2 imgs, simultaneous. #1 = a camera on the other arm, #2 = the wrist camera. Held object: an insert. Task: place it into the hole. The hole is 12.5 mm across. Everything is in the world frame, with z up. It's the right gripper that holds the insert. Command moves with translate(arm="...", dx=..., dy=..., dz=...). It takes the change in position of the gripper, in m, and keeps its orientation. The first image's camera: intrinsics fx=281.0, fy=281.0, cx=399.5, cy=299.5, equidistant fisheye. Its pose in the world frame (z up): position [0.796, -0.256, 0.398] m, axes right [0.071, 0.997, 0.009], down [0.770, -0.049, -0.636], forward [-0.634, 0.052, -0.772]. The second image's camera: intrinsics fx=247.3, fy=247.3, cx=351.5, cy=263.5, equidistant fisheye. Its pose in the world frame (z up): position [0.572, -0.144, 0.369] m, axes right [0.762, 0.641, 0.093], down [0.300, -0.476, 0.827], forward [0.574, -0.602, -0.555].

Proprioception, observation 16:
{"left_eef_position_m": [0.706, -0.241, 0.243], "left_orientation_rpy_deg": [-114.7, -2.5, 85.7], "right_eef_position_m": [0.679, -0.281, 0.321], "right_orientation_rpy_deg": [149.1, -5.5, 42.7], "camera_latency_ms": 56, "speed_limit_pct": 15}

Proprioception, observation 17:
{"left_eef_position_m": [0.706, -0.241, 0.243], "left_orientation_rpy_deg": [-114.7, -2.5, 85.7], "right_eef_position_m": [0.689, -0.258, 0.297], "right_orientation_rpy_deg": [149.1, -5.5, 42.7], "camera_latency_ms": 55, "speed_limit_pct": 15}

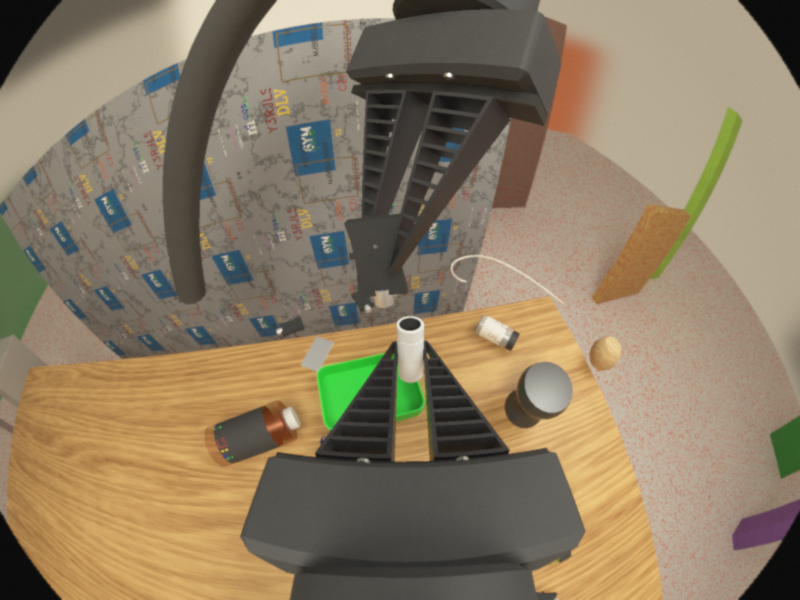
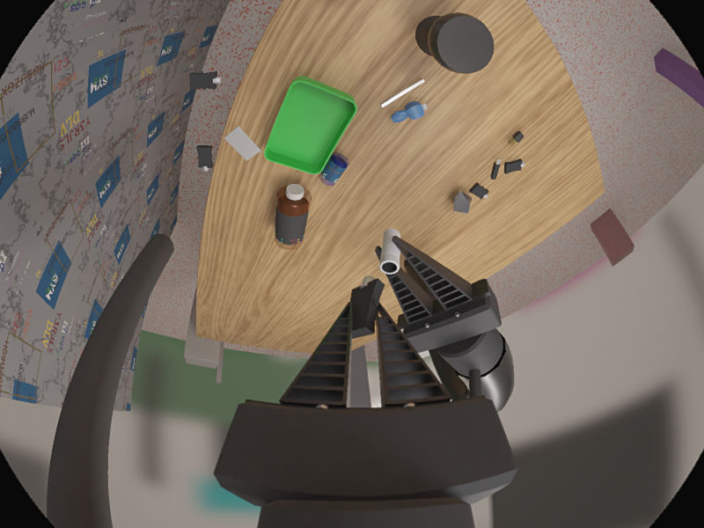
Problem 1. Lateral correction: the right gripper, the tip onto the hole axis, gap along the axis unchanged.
translate(arm="right", dx=0.007, dy=0.013, dz=0.002)
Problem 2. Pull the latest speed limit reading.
15%
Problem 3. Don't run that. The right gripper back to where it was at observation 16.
translate(arm="right", dx=-0.010, dy=-0.023, dz=0.024)
